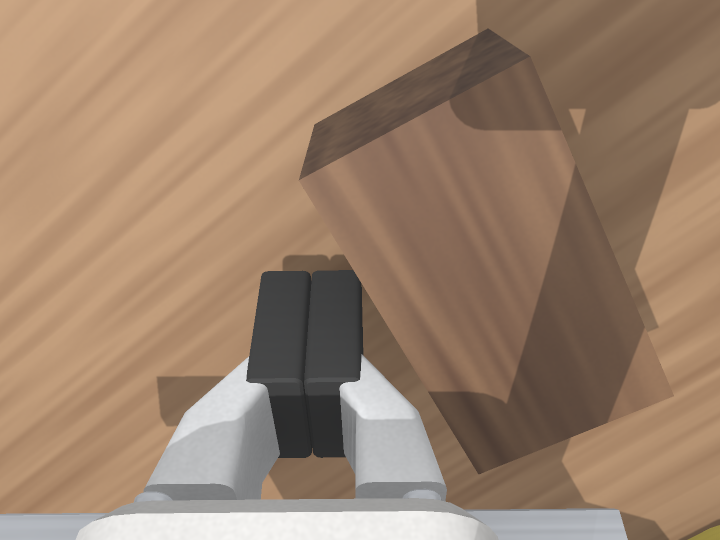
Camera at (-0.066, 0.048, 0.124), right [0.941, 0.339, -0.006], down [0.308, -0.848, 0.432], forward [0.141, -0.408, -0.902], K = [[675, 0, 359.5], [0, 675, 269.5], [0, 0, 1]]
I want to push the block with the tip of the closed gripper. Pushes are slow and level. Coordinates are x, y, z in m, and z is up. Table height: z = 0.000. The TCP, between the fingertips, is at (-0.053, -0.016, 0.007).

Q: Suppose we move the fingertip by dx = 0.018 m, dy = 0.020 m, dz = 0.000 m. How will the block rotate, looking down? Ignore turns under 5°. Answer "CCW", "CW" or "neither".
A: neither
